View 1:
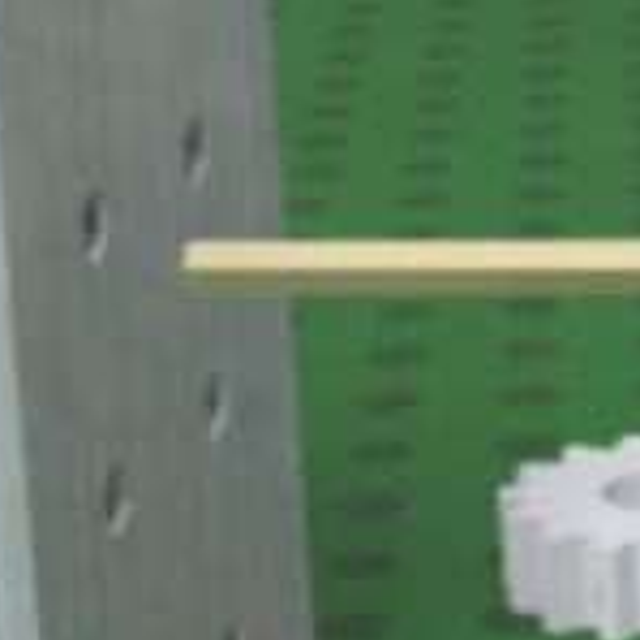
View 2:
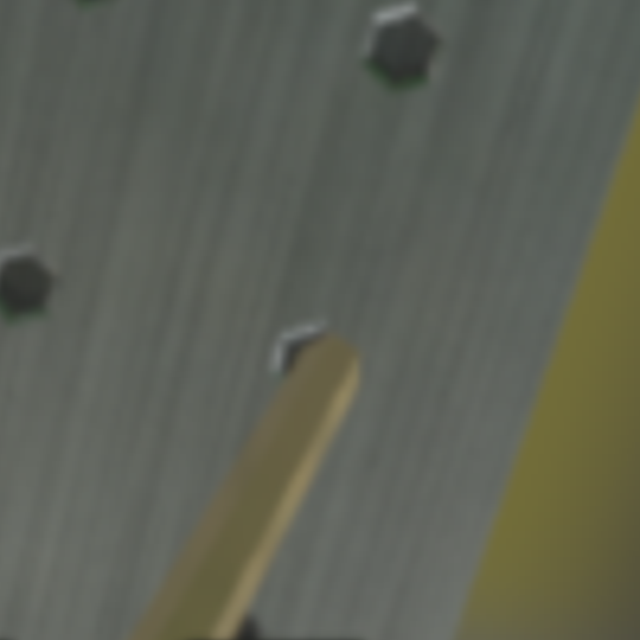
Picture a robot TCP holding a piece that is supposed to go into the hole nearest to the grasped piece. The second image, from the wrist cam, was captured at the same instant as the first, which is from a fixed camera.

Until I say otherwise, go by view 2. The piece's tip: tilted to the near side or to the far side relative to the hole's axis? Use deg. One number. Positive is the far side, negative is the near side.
2

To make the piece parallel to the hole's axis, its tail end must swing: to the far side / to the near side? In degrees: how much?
far side, 2 degrees

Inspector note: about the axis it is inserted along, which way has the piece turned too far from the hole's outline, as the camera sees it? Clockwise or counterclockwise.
counterclockwise

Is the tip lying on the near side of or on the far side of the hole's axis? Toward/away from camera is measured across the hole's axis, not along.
near side

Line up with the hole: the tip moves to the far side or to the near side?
far side
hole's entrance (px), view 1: (95, 226)
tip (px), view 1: (188, 268)
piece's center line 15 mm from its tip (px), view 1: (406, 267)
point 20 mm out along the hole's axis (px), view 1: (371, 235)
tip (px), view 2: (331, 364)
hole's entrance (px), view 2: (310, 364)
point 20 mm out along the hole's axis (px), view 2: (301, 471)
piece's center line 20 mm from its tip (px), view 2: (277, 462)
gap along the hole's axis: 7.0 mm
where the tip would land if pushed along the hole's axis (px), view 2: (333, 330)
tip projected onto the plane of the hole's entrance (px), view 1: (93, 264)
